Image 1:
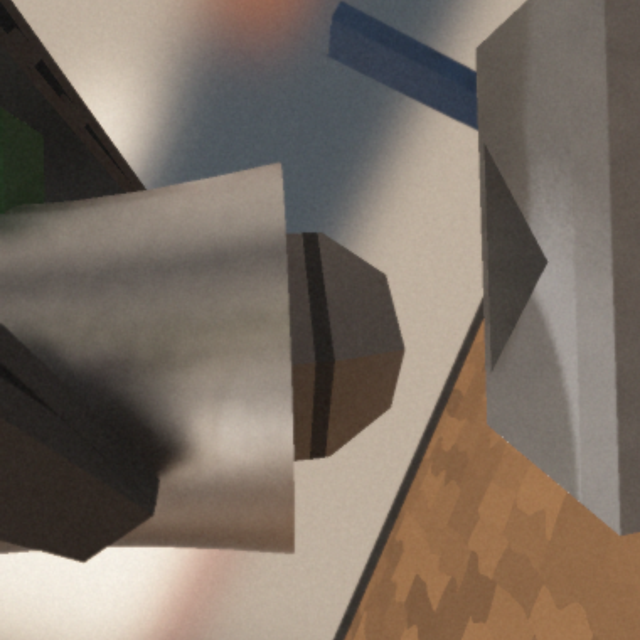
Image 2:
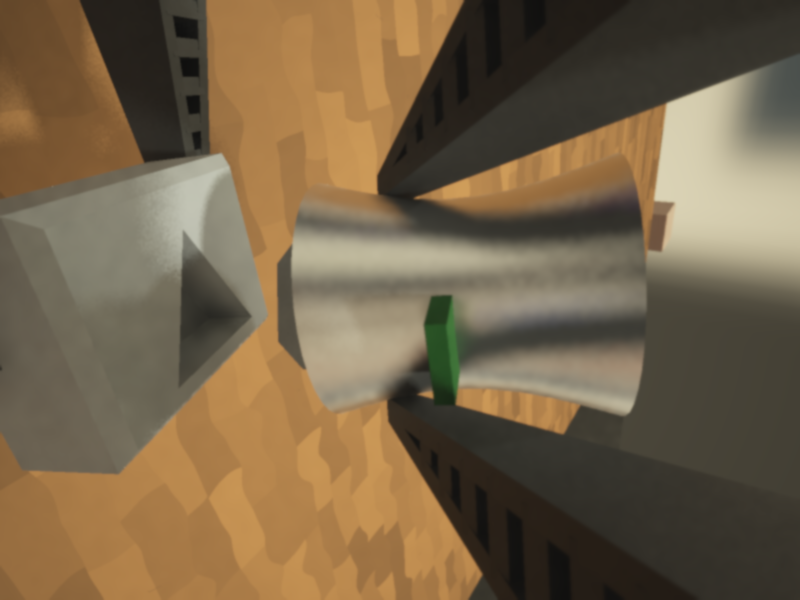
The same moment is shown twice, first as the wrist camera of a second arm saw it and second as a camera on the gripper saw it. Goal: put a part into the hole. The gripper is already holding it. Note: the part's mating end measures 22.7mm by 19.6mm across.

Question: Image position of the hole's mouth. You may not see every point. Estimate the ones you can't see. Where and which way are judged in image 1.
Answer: [504, 258]
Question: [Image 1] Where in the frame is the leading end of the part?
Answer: [393, 343]
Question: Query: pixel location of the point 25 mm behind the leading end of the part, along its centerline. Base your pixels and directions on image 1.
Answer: [83, 369]
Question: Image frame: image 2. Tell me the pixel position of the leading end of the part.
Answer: [287, 303]
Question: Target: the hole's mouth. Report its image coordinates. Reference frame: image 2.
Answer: [208, 310]
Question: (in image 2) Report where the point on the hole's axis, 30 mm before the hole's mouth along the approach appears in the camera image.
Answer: [379, 303]
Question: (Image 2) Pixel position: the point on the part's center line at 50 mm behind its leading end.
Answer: [578, 290]
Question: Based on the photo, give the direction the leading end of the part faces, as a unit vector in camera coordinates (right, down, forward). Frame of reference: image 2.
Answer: [-0.97, 0.04, 0.22]
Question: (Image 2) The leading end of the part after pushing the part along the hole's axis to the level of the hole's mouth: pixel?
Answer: [235, 306]
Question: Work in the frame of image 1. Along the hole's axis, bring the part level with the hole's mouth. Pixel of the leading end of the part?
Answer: [500, 334]
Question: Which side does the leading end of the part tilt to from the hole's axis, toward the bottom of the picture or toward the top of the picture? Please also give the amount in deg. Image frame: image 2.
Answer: 0 deg
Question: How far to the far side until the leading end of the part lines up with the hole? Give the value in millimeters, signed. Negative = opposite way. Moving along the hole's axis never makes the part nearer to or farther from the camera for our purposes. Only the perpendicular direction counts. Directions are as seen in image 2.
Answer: -8.3
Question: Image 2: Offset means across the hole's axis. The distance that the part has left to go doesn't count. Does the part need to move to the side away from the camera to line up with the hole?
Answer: No
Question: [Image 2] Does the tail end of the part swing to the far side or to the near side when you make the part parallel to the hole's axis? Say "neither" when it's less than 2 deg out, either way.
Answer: neither
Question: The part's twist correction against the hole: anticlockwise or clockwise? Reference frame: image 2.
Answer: The twist correction is clockwise.
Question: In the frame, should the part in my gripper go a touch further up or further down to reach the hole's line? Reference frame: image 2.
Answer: down
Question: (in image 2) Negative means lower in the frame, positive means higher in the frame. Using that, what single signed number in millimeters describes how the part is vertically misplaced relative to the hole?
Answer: +0.7 mm
